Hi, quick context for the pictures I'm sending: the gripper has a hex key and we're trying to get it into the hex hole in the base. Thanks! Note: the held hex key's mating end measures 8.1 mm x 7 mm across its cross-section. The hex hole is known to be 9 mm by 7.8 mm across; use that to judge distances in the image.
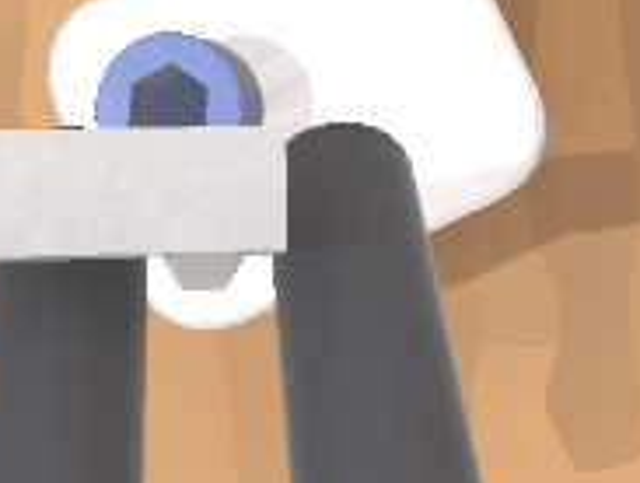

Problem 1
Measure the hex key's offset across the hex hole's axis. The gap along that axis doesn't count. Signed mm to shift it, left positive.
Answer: 6 mm
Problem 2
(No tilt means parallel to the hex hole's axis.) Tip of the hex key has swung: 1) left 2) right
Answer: 1
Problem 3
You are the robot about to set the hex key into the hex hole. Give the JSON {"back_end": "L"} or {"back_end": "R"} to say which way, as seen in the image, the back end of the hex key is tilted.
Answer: {"back_end": "R"}
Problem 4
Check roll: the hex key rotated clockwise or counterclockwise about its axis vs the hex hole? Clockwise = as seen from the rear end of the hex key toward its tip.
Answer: Clockwise
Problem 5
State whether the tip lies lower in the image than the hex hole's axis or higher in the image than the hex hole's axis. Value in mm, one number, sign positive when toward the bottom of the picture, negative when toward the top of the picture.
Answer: +13
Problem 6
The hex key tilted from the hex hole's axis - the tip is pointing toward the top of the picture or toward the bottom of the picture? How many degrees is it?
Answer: Down, 7°
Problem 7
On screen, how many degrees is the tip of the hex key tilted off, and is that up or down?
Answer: 7°, down
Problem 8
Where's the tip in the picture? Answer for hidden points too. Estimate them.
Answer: [202, 251]
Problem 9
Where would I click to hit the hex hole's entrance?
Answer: [168, 108]
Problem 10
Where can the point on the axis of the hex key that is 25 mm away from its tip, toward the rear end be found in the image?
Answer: [206, 230]
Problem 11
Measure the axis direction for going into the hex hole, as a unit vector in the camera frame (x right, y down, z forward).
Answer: [0.14, 0.10, 0.99]
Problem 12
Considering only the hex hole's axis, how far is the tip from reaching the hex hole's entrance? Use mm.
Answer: Hard to tell from nearly end-on: roughly 1 to 18 mm. A side view would settle it.
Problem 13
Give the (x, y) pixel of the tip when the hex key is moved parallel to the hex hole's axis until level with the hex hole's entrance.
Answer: [226, 246]
